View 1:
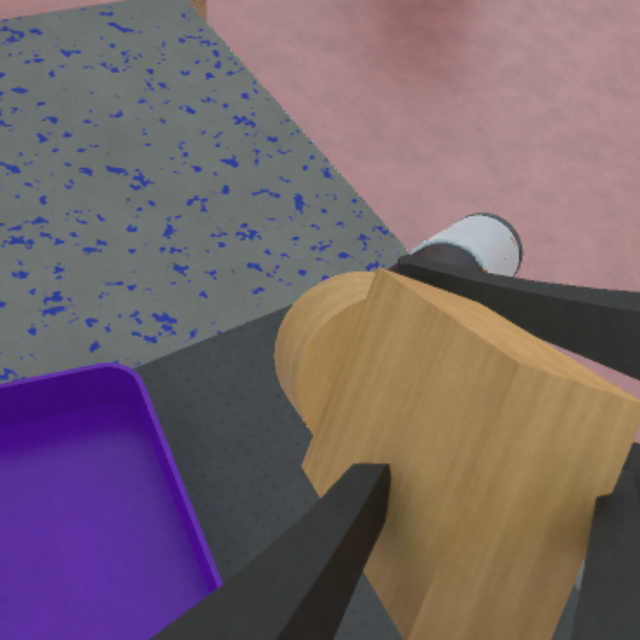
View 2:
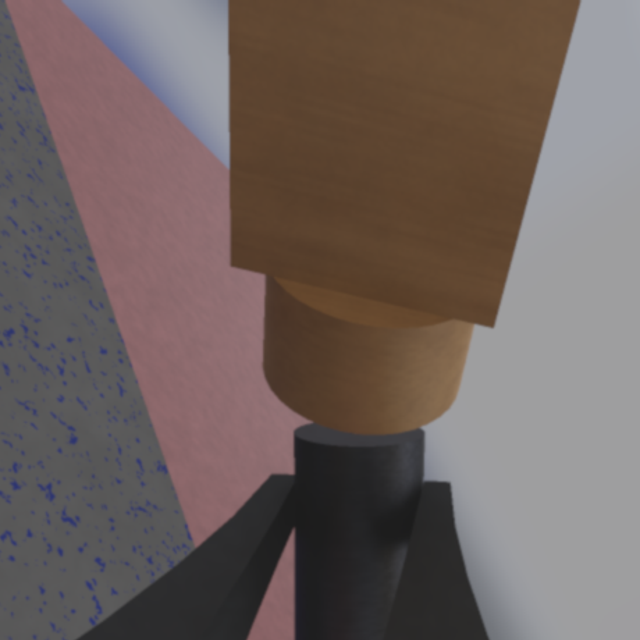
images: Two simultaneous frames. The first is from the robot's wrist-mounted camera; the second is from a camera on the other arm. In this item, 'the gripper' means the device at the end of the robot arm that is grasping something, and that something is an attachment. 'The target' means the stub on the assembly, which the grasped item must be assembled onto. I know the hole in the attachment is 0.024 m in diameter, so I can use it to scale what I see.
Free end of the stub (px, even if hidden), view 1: (375, 340)
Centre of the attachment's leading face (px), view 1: (362, 352)
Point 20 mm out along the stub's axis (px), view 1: (344, 365)
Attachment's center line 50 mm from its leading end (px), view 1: (445, 435)
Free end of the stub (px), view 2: (360, 431)
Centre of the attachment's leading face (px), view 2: (364, 369)
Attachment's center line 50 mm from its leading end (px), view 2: (404, 72)
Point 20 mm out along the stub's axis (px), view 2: (362, 315)
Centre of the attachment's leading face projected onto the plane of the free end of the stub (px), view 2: (363, 432)
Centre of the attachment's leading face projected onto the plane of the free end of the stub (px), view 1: (378, 339)

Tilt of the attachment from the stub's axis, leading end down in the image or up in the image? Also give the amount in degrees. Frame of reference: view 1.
Up, 3 deg

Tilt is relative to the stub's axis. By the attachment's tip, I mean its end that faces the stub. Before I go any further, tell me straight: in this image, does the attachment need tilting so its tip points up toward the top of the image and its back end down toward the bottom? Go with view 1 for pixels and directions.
No

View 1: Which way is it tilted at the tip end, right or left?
left

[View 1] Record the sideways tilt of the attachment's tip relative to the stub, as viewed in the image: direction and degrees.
Left, 31°

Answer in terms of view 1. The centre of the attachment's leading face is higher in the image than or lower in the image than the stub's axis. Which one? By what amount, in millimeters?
0 mm

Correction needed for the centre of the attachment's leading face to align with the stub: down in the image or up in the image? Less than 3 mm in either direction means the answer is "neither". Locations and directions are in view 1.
neither

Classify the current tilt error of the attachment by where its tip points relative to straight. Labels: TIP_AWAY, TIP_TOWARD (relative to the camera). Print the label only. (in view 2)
TIP_AWAY
